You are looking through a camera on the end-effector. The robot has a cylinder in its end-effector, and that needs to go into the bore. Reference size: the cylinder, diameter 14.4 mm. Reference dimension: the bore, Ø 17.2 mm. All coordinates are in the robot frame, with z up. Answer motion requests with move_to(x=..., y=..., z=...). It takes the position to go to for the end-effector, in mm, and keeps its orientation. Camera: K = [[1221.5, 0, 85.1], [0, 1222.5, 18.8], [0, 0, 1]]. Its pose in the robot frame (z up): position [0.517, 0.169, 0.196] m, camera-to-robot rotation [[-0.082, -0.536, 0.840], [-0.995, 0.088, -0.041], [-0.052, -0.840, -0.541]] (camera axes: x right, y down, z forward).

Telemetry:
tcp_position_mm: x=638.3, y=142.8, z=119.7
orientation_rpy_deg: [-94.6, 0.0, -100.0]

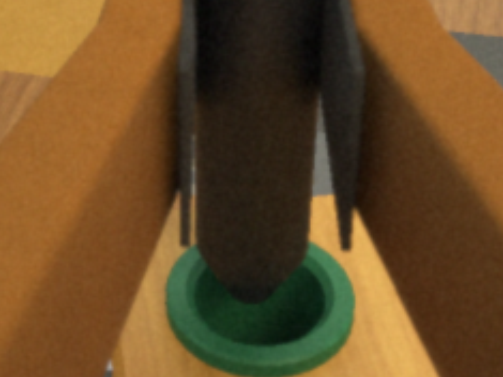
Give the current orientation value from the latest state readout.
[-94.6, 0.0, -100.0]
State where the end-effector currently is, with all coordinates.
x=638.3, y=142.8, z=119.7
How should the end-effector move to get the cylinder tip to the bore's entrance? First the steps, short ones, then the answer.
Now at x=638.3, y=142.8, z=119.7
Move by x=-0.3, y=-1.2, z=-0.2
x: 638.3 - 0.3 = 638.0
y: 142.8 - 1.2 = 141.6
z: 119.7 - 0.2 = 119.5
Final answer: move_to(x=638.0, y=141.6, z=119.5)
